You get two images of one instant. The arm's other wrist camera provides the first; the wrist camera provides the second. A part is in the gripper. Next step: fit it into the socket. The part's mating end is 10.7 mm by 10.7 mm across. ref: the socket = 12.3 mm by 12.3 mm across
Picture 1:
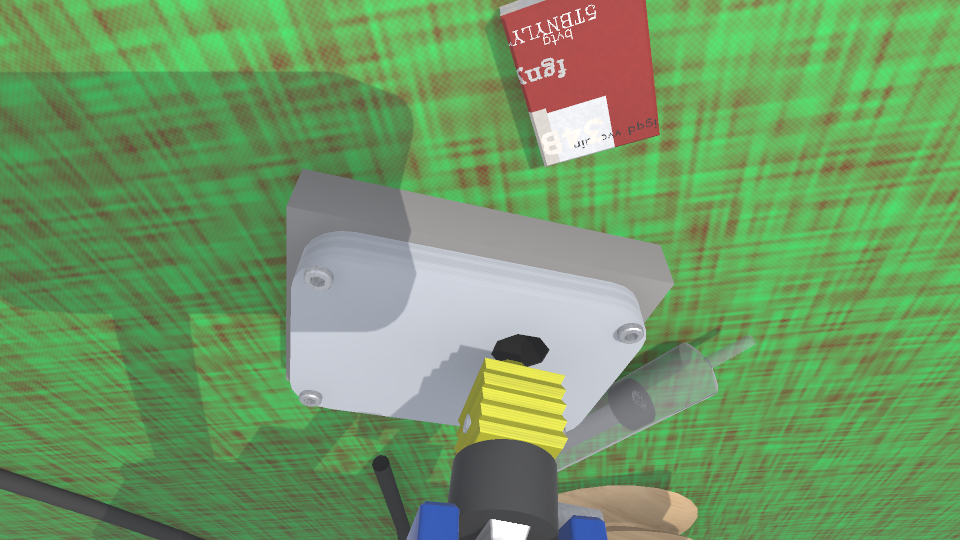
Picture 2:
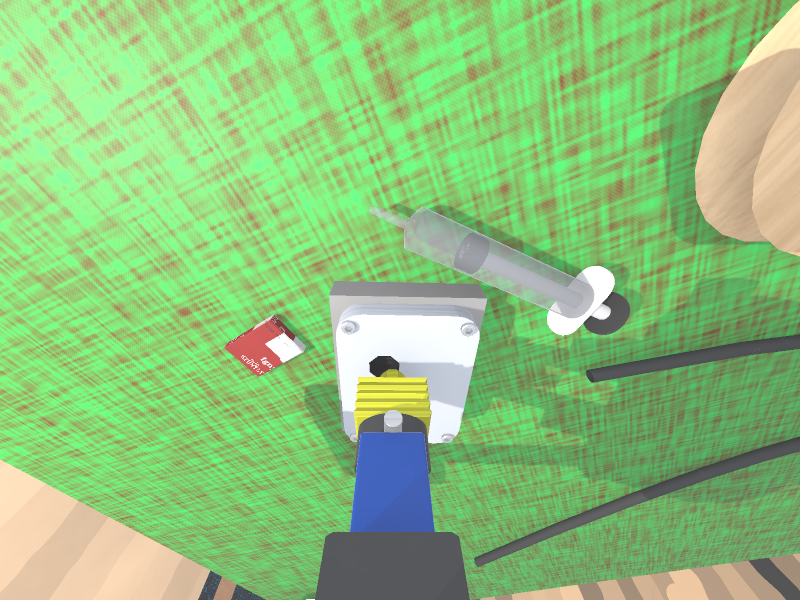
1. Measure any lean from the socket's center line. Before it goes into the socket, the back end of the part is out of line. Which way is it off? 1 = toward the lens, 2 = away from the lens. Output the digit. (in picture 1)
1

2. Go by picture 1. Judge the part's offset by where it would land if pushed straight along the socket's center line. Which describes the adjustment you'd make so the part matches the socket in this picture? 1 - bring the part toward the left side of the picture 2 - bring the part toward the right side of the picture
2

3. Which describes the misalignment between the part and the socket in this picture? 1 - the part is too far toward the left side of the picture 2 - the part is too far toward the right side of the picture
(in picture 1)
1

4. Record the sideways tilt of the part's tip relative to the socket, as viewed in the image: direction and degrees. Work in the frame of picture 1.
Right, 5°

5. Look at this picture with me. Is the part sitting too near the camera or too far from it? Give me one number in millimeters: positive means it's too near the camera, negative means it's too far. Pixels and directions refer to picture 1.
-2.8 mm

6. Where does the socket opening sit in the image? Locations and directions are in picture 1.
(520,352)

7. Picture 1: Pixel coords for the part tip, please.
(509,371)

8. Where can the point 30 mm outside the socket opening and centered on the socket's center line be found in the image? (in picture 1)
(528,478)

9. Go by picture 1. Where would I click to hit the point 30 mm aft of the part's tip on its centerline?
(502,499)

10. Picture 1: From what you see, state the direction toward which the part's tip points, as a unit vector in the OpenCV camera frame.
[0.09, -0.69, 0.72]

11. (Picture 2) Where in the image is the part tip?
(392,376)

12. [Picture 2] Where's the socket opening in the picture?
(384,367)

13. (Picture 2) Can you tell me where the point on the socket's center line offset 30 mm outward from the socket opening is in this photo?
(382,431)

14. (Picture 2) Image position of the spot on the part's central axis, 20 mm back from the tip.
(392,420)

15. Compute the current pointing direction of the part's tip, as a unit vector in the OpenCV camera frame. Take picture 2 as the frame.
[0.00, -0.56, 0.83]

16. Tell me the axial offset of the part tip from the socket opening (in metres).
0.0034 m

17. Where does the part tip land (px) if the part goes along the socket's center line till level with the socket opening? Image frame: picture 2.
(392,370)

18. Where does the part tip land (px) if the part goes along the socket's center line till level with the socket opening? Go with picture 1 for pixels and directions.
(509,359)

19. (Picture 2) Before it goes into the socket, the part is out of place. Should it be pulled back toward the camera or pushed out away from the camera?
Pulled back
